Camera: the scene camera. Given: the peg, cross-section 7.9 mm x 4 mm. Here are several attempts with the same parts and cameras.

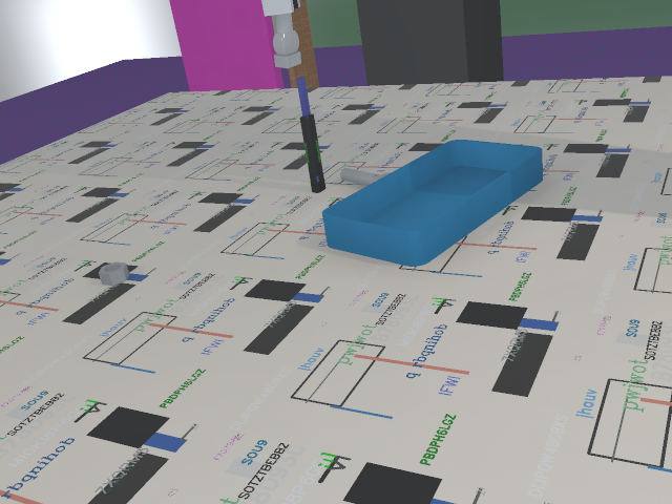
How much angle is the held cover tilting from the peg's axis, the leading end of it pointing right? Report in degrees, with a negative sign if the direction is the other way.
-4
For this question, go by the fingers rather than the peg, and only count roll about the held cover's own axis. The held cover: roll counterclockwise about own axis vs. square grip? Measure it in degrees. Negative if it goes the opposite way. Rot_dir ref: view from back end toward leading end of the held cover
-29
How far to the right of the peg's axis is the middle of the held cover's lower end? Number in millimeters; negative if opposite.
-8.6
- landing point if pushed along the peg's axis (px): (290, 78)
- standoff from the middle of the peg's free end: 11.8 mm

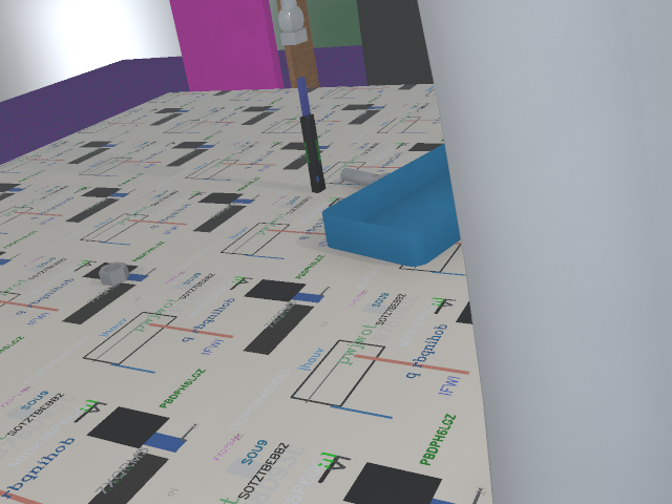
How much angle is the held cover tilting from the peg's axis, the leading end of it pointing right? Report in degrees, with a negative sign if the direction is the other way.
0
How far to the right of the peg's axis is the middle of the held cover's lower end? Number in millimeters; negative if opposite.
0.1
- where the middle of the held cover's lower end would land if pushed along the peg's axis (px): (300, 77)
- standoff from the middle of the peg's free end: 29.9 mm

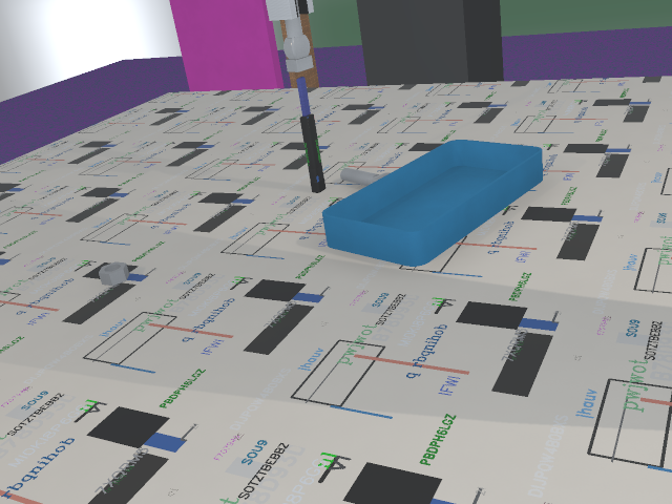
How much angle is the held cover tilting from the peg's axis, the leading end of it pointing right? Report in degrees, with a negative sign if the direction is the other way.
0
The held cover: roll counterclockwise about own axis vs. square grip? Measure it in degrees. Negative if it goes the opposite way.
-13
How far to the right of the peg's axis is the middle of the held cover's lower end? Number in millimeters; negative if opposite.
1.1
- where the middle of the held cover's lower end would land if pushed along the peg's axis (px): (301, 75)
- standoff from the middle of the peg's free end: 5.4 mm

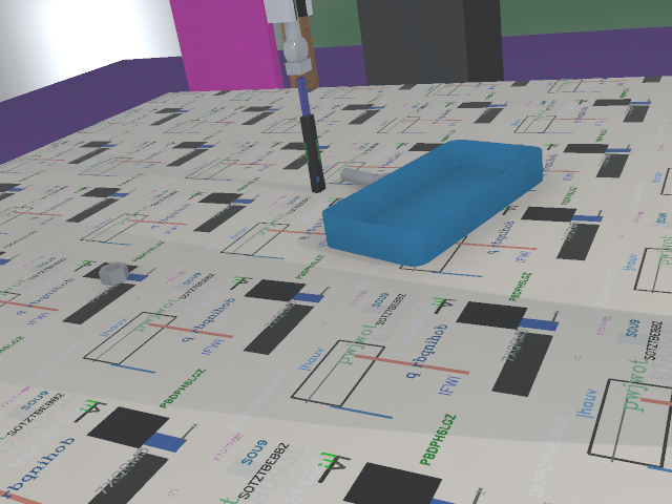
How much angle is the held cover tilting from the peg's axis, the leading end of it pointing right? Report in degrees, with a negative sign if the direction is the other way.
0
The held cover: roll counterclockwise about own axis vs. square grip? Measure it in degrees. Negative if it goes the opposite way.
0
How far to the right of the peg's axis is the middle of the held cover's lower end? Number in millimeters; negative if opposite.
0.0
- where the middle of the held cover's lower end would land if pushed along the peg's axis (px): (300, 77)
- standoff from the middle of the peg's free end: 4.5 mm
